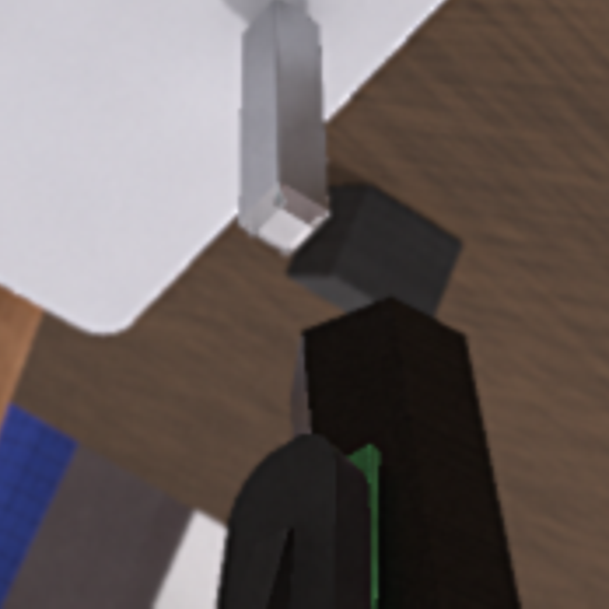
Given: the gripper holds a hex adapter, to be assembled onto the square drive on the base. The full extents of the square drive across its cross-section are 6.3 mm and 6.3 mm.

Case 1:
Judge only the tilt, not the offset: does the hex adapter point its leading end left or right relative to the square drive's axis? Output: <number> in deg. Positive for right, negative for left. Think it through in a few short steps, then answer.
Leading end at (376, 365)
20 mm back along its center line: (407, 579)
If it were straight, that would be at (392, 576)
The difference has a component of 14.9 px right
At about 14.37 px/mm, that's 14.9 / 14.37 = 1.0 mm
Its back end leans asin(1.0 / 20) = 3° that way, so its leading end points left
Answer: -3
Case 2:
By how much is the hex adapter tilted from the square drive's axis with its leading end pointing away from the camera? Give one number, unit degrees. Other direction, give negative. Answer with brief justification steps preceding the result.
If it were straight, the hex adapter would be seen about 44° from end-on
It's seen about 46° from end-on
Its back end leans 46 - 44 = 2° away from the camera, so its leading end points towards the camera
Answer: -2
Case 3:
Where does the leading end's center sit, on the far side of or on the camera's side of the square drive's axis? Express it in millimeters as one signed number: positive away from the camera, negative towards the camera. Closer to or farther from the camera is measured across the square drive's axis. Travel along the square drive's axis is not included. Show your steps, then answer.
Leading end at (376, 365), square drive at (283, 228)
Gap along the axis ≈ 26.1 mm
Pushed straight on, it lands at (361, 157)
Its miss has a component of 67.0 px towards the camera
Scale that way ≈ 8.55 px/mm
Offset = 67.0 / 8.55 = 7.8 mm
Answer: -7.8
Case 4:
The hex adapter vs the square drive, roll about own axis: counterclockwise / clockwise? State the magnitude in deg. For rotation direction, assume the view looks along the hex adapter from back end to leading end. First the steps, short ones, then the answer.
Across its leading end, its midline runs from (305, 329) to (445, 399)
Matched to the square drive, that would run from (307, 328) to (444, 401)
So it's rolled about 1° counterclockwise
Answer: counterclockwise, 1°
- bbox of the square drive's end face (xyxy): [244, 197, 322, 258]
